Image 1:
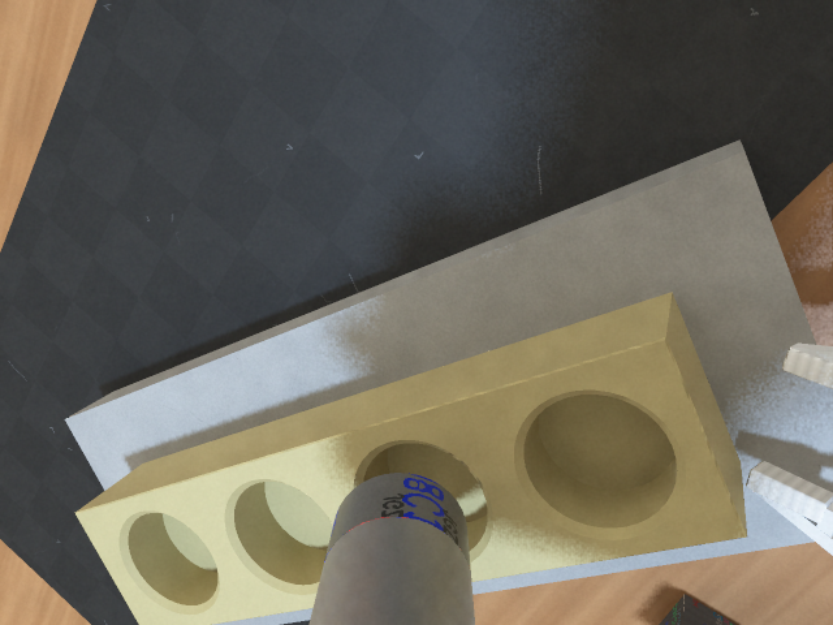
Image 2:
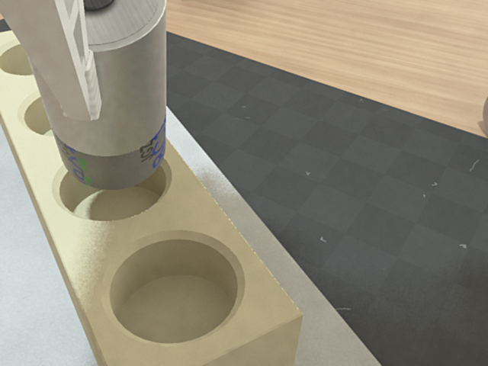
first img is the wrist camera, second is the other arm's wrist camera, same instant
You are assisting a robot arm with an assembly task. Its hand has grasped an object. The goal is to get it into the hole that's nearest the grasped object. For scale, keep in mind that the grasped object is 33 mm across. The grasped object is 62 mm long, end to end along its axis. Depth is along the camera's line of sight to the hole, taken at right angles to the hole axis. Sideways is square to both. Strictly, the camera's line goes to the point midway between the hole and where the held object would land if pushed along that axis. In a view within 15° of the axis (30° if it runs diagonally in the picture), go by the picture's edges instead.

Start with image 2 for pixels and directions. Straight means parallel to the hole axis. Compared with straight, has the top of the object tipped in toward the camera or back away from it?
It has tipped 20.1 degrees in toward the camera.
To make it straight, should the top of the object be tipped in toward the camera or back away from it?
It should be tipped 20.1 degrees back away from the camera.
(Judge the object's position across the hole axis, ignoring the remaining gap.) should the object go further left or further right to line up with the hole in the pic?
further left
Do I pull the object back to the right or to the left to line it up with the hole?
left
